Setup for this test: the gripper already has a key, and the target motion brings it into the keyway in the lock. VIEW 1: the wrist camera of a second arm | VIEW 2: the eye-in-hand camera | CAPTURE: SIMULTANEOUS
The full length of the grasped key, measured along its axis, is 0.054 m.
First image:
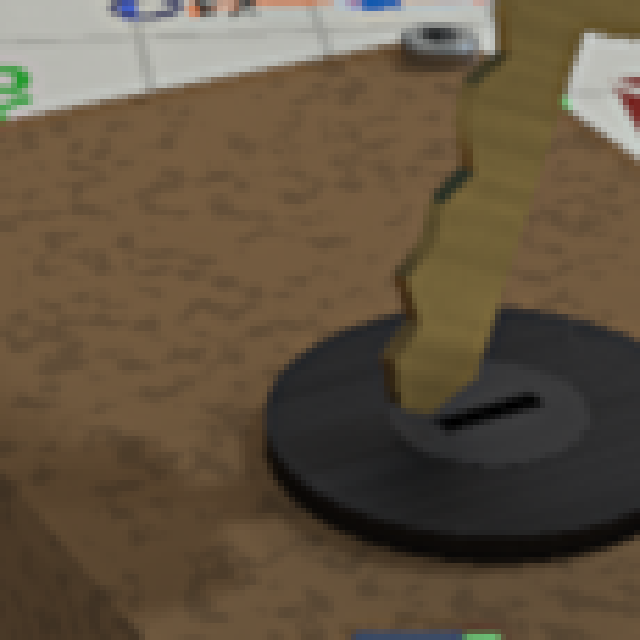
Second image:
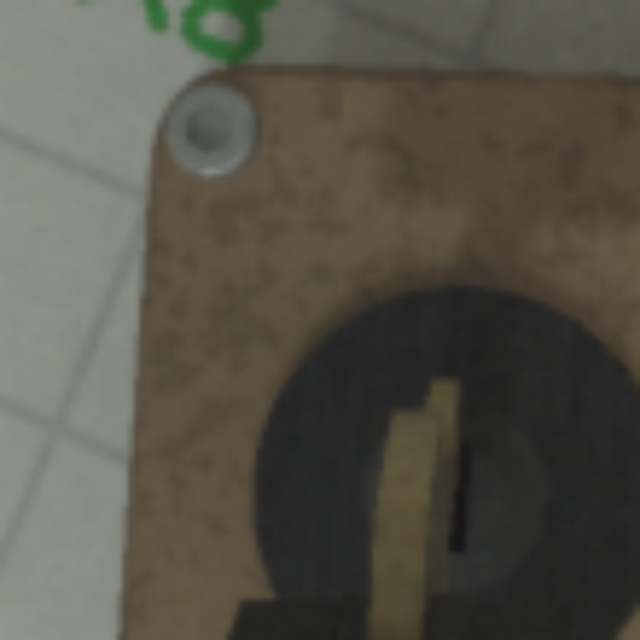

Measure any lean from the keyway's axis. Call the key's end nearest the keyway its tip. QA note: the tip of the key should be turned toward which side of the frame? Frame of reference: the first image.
Right

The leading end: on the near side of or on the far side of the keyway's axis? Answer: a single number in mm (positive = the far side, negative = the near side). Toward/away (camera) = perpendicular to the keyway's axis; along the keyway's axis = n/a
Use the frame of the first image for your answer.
-3.8

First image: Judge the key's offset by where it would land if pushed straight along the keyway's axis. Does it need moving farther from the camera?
Yes.

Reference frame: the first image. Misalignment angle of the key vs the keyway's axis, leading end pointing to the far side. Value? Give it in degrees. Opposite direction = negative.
-24

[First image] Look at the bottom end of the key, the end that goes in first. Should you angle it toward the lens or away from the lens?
away

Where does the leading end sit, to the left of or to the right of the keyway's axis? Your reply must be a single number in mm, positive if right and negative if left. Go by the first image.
-5.4
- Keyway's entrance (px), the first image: (489, 412)
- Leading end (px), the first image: (408, 407)
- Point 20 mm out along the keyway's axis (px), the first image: (499, 150)
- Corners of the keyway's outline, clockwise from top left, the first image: (431, 420), (530, 392), (546, 405), (446, 434)
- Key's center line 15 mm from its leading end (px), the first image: (476, 194)
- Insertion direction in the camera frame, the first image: [-0.07, 0.87, 0.49]
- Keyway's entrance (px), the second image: (455, 496)
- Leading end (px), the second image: (446, 401)
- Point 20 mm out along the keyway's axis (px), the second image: (382, 482)
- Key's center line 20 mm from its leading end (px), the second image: (431, 516)
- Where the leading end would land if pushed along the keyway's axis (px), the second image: (455, 403)
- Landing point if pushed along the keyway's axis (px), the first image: (407, 440)

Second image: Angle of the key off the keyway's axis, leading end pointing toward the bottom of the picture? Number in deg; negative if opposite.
-26
